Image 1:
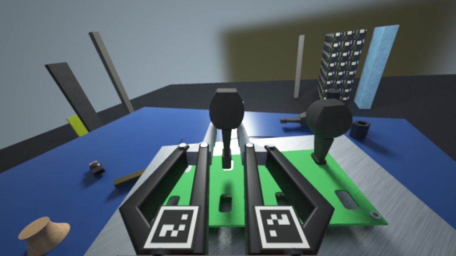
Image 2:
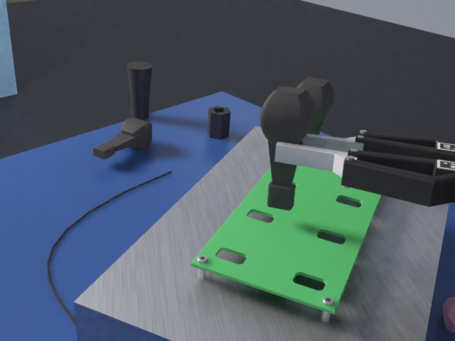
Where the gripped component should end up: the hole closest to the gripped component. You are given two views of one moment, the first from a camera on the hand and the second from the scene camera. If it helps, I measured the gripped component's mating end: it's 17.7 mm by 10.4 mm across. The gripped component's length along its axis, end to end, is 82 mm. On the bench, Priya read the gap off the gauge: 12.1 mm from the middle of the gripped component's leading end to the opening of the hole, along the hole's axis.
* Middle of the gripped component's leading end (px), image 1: (226, 164)
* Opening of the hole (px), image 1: (228, 164)
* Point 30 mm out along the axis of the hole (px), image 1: (224, 144)
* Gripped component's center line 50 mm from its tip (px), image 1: (226, 123)
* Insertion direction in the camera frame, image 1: [0.13, 0.87, 0.48]
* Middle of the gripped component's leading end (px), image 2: (280, 206)
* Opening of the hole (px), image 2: (260, 215)
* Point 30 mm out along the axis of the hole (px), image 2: (264, 179)
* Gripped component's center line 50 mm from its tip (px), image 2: (286, 137)
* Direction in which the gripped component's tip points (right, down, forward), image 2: [-0.04, 0.94, 0.35]
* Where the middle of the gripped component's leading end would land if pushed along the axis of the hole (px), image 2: (278, 220)
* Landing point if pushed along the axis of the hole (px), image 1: (228, 172)
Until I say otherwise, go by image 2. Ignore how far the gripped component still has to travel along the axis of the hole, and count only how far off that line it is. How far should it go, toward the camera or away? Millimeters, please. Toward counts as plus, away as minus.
-3.2 mm
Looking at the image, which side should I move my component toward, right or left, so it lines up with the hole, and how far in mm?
Left, 12.7 mm
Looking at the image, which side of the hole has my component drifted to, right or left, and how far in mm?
Right, 12.7 mm
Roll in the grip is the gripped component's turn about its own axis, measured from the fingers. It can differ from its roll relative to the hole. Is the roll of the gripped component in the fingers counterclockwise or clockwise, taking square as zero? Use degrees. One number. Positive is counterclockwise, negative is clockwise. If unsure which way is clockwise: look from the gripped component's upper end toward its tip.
0
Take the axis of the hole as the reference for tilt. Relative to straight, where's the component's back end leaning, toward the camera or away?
It's leaning away from the camera.
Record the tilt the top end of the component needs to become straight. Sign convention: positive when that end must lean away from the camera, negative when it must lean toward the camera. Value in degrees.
-8°
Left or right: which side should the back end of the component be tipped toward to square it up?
Right
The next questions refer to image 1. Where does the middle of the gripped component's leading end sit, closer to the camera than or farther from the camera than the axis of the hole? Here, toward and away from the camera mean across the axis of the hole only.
Closer
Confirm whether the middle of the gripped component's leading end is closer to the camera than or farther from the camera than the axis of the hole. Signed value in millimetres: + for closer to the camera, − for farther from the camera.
13.0
